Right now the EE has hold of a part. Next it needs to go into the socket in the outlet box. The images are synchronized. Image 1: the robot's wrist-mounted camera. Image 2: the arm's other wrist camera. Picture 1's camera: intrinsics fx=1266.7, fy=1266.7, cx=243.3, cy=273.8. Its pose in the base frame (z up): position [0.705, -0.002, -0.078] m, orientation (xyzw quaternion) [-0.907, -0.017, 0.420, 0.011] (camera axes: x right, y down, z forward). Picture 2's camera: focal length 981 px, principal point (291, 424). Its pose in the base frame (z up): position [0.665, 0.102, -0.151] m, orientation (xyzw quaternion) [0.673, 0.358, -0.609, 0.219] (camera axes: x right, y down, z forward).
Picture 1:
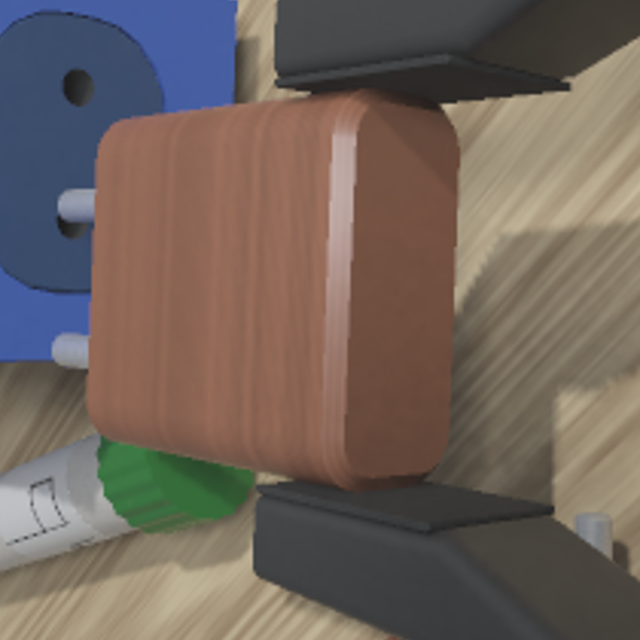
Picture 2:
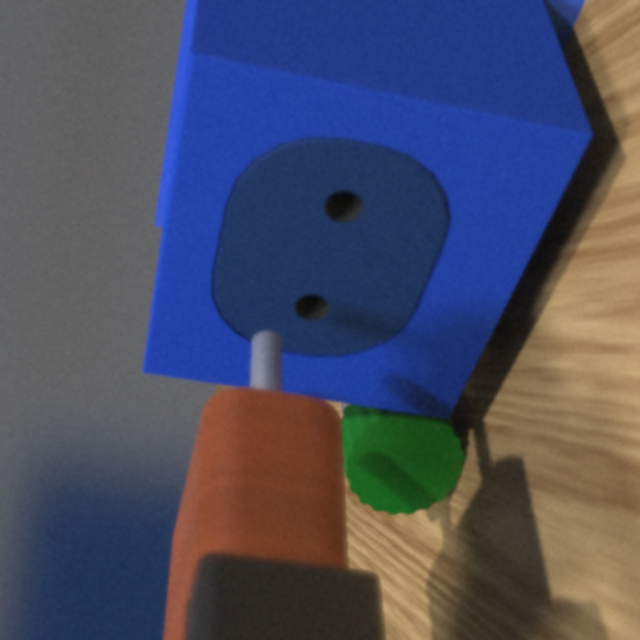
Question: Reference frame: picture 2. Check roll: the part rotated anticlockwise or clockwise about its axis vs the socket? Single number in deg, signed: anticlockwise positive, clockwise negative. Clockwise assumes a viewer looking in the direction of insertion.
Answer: 0
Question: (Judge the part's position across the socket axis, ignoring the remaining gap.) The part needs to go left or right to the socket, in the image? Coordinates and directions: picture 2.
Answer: Right
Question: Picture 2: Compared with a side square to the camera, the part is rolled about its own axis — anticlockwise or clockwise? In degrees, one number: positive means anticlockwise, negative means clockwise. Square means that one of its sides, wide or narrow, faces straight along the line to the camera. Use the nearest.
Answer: -10
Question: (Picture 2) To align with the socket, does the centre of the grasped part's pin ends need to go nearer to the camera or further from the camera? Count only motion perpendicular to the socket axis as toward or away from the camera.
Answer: nearer
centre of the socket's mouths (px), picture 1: (75, 154)
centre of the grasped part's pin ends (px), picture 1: (67, 277)
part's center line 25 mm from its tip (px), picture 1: (181, 282)
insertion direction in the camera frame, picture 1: [-0.65, -0.02, 0.76]
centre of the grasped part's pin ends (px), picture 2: (254, 384)
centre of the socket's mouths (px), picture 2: (326, 259)
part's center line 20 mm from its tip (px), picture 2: (251, 489)
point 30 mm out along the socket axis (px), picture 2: (332, 411)
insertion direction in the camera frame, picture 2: [0.00, -0.75, 0.66]
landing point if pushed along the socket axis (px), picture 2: (256, 338)
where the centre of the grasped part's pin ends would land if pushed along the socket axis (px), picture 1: (27, 276)
